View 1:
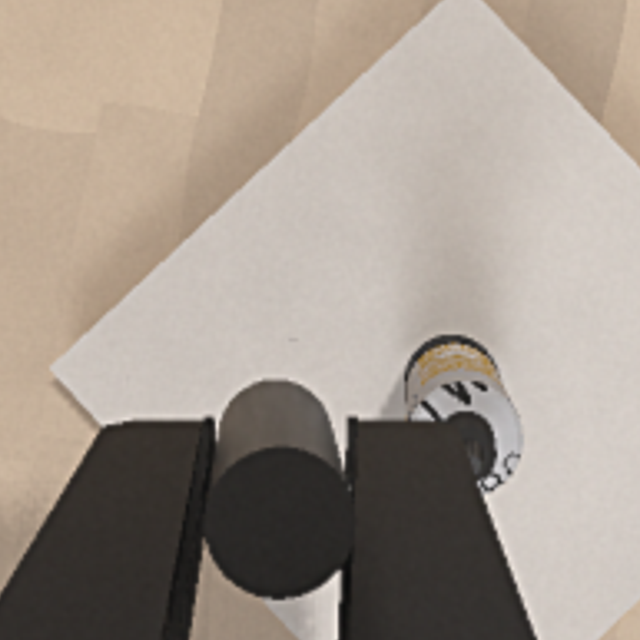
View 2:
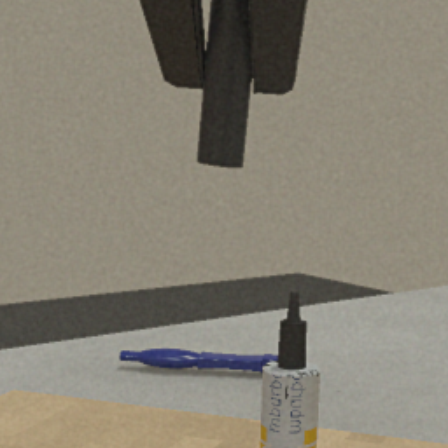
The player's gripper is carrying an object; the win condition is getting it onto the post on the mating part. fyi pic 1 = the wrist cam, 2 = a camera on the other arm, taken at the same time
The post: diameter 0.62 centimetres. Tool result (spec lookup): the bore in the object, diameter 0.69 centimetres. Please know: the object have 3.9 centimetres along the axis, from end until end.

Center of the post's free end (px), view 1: (471, 465)
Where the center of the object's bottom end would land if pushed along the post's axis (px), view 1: (291, 399)
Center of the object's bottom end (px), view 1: (275, 436)
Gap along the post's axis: 25 mm
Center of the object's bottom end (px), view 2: (219, 165)
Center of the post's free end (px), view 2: (294, 291)
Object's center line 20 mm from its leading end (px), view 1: (277, 475)
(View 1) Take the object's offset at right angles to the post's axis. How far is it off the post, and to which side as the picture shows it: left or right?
17 mm to the left
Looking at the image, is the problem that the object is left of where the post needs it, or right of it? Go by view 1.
It's left of it.
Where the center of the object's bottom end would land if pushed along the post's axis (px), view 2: (217, 280)
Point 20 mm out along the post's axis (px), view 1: (480, 502)
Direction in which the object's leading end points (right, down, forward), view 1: [-0.07, 0.05, 1.00]
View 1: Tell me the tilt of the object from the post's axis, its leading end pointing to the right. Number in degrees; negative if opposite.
-4
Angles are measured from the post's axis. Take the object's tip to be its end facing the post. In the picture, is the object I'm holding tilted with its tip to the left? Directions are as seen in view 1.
Yes
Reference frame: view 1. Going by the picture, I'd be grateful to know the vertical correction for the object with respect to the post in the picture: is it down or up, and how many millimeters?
Down, 6 mm
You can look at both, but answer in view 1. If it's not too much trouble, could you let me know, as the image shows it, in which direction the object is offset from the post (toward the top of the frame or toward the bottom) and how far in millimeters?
Toward the top of the frame, 6 mm
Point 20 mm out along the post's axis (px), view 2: (298, 195)
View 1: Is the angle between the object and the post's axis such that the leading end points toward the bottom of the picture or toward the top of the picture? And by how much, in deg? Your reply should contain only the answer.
0 deg
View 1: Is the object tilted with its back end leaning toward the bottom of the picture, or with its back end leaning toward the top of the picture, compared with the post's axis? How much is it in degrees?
0 deg
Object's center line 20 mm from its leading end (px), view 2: (229, 67)
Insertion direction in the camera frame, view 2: [-0.07, 0.97, 0.24]
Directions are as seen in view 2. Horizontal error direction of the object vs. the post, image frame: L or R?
L
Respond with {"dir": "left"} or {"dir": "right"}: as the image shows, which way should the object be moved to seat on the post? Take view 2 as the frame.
{"dir": "right"}
